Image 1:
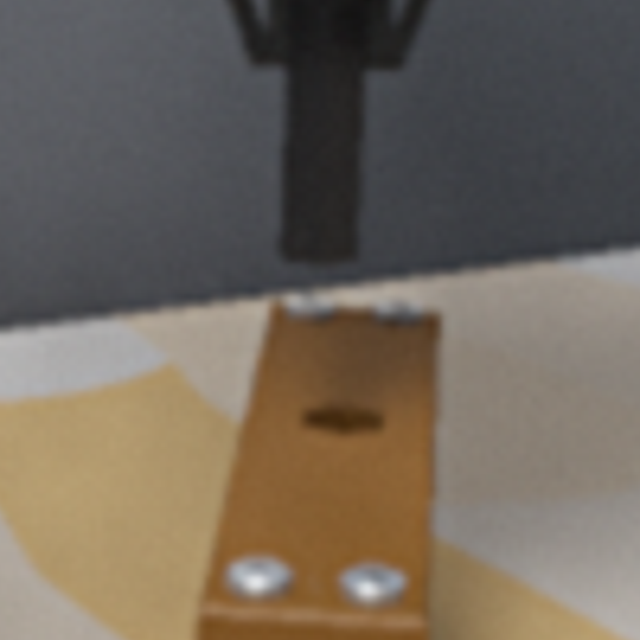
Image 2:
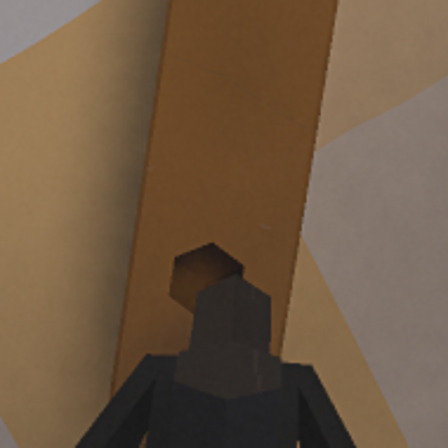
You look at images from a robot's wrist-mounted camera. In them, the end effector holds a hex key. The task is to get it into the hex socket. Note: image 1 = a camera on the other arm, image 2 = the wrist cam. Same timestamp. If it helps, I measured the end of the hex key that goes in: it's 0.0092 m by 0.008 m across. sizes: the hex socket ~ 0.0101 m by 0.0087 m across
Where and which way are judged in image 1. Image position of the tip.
[318, 255]
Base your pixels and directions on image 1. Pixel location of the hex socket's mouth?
[343, 419]
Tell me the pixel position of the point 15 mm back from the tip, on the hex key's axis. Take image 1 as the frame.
[323, 113]
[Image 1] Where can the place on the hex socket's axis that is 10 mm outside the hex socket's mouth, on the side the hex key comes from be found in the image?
[347, 329]
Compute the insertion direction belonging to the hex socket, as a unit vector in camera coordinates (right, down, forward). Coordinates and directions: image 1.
[-0.02, 0.97, 0.24]
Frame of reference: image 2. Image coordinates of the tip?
[232, 312]
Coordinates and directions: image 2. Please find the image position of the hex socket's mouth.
[206, 281]
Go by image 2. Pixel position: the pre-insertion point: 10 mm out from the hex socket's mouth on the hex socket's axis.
[201, 316]
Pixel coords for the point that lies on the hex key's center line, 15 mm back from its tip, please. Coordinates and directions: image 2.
[227, 380]
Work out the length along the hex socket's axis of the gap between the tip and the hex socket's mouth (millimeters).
19.3
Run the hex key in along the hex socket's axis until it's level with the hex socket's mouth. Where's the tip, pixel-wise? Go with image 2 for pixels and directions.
[238, 244]
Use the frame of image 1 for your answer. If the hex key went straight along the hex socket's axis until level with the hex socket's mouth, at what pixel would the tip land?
[311, 434]
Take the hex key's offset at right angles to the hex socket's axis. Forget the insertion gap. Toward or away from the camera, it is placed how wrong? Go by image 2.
Too much toward the camera
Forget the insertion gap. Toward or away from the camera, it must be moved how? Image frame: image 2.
Away from the camera
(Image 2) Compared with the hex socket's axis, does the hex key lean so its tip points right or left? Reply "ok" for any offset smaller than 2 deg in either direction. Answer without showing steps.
ok
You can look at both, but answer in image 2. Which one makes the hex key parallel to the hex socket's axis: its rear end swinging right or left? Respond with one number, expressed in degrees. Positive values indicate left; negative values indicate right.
0
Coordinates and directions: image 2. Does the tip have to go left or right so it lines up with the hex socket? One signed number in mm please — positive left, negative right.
3.4
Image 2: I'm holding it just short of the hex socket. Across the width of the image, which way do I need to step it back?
To the left.
